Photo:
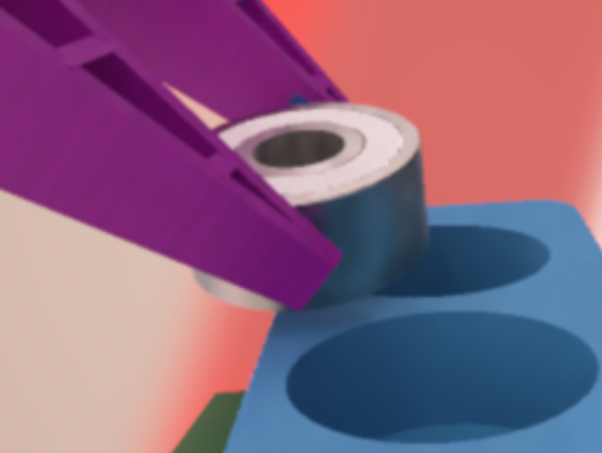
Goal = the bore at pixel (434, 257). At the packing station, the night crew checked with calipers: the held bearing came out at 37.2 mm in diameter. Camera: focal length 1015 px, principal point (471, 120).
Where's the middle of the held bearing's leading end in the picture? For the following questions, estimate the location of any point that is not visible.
(311, 245)

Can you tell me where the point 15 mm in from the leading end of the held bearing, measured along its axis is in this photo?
(300, 159)

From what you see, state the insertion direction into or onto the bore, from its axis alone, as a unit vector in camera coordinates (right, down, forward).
[0.05, 0.98, 0.18]

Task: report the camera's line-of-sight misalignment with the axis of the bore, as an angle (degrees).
72°

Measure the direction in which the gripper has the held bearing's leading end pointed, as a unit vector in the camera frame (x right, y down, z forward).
[0.06, 0.92, 0.39]

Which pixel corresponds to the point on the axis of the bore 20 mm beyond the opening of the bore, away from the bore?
(428, 136)

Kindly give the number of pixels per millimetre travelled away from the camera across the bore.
1.9

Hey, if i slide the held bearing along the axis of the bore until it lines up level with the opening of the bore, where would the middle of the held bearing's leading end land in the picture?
(313, 270)

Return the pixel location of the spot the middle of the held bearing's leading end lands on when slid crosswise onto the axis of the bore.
(433, 232)

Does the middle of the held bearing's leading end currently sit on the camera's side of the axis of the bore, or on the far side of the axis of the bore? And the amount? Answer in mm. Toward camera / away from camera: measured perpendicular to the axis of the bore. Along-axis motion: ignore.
Camera's side, 1.8 mm

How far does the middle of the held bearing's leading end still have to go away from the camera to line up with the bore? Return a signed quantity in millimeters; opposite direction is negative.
+1.8

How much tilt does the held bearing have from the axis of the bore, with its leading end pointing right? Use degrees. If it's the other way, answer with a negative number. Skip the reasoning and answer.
+2

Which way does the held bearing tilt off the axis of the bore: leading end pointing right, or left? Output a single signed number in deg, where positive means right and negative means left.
+2

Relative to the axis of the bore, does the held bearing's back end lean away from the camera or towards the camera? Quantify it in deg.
Towards, 12°

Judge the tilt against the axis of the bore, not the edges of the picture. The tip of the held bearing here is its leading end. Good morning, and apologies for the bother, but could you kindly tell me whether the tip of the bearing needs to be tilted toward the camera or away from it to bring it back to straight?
Toward
